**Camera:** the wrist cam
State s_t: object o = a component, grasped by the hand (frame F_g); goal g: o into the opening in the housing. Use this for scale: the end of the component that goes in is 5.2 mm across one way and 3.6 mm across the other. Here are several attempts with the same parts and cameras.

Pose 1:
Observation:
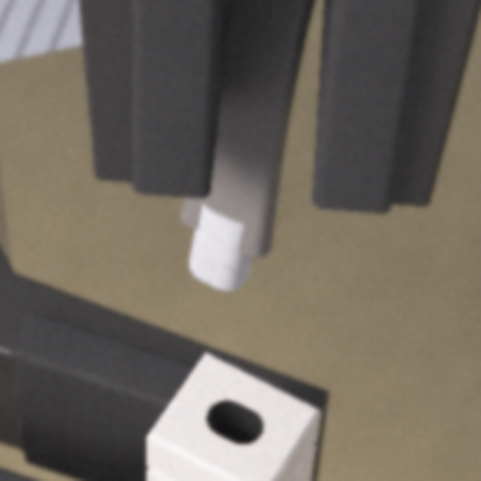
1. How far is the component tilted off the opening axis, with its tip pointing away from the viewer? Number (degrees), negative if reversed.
-11

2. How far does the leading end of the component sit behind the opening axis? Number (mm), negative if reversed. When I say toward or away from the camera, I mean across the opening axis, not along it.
+2.0

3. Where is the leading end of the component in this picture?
(218, 272)

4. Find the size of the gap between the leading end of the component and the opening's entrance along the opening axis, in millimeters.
22.1 mm

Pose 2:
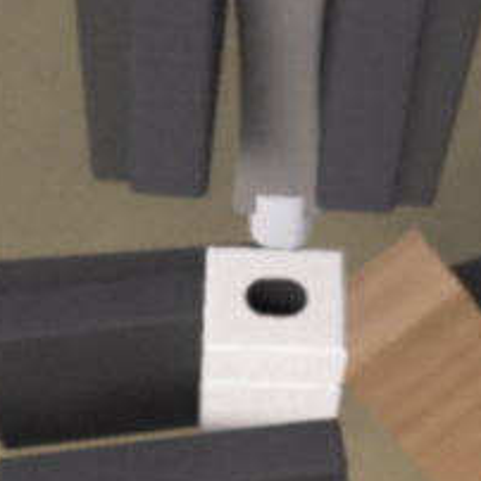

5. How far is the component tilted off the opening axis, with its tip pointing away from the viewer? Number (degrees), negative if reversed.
+3

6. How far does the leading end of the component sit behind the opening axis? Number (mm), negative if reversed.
+1.2

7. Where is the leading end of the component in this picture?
(281, 231)

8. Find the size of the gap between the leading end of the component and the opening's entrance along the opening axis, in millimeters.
9.2 mm
